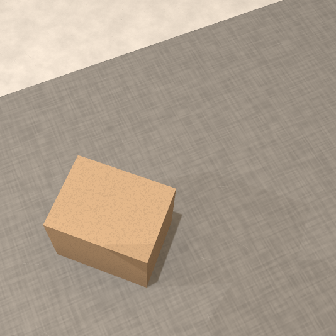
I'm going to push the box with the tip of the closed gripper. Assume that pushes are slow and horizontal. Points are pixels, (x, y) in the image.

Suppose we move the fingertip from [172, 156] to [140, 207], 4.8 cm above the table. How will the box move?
It slides, and turns clockwise by about 15° (seen from above).

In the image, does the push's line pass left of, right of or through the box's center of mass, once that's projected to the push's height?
Right of it

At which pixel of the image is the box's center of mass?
[113, 223]

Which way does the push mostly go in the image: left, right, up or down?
down
